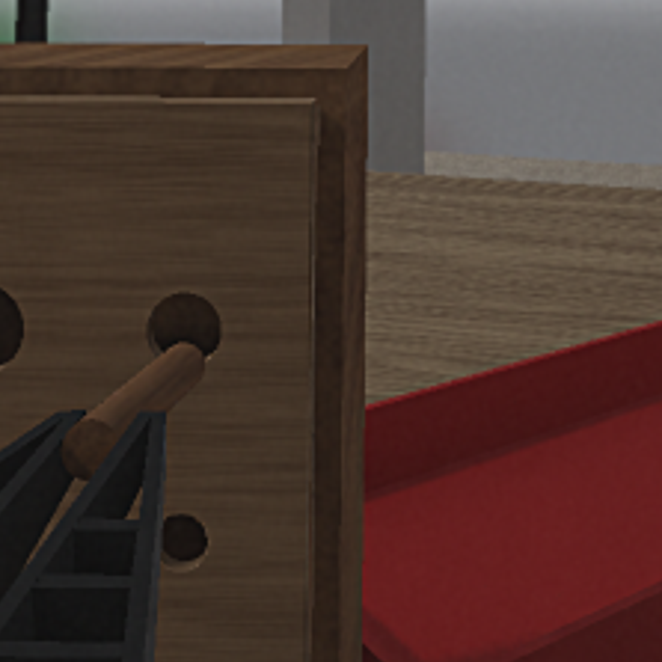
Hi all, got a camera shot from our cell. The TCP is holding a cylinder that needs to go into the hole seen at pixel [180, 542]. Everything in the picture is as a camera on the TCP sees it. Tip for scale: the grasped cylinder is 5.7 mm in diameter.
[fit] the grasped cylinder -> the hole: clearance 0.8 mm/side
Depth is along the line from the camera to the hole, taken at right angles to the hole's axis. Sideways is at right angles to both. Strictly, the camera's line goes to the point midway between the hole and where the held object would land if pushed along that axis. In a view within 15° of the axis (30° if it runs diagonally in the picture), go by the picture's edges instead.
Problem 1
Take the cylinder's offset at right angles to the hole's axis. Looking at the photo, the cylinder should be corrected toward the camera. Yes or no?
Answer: No
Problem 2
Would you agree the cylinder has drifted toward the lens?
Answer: Yes
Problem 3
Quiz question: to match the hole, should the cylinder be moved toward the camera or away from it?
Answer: Away from it
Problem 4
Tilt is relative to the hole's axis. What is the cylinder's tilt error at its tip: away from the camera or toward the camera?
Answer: The tip is off by 8° away from the camera.
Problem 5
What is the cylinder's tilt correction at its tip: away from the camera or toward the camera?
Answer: The tip needs 8° toward the camera.
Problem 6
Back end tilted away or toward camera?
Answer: toward
